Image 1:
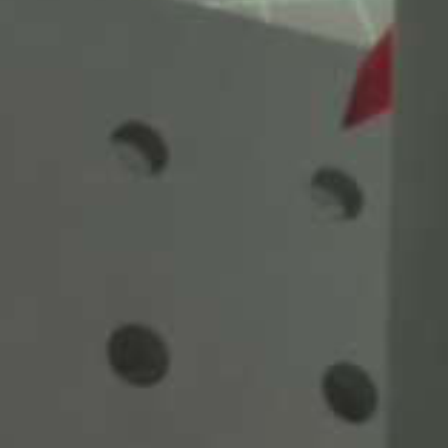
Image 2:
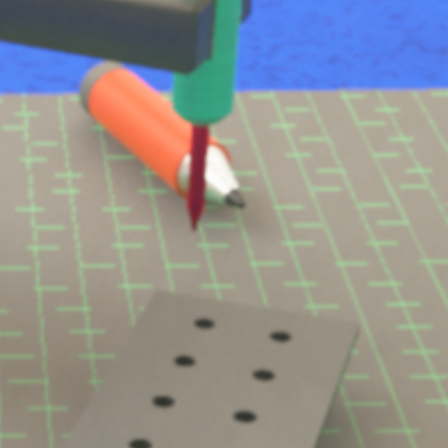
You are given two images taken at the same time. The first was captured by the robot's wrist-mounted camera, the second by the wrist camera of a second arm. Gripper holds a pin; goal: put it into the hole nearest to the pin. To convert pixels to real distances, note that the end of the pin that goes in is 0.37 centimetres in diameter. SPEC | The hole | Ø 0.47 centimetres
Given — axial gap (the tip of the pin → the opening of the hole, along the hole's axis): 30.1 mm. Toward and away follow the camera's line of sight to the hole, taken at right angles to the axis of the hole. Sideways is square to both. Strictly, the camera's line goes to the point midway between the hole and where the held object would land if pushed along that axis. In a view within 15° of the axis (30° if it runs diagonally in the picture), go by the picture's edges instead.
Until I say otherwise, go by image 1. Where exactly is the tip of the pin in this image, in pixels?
x=345, y=125

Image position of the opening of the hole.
x=138, y=354

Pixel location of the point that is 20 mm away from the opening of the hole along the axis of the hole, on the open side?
x=270, y=208

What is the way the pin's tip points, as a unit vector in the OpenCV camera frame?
[-0.49, 0.63, 0.60]

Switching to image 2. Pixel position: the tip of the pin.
x=194, y=231

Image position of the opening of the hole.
x=184, y=361

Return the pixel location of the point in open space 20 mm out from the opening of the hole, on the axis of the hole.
x=190, y=276

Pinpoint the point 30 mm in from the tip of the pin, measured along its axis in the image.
x=203, y=85

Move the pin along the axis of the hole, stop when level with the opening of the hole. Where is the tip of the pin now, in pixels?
x=184, y=361

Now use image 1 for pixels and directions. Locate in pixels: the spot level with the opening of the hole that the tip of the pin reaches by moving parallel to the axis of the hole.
x=138, y=354

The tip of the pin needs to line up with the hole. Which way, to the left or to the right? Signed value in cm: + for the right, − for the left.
0.00

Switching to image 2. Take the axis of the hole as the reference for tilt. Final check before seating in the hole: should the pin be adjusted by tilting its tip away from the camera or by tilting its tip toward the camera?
It should be adjusted by tilting its tip 2° away from the camera.

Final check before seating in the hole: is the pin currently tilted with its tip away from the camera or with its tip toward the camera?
It is tilted with its tip 2° toward the camera.
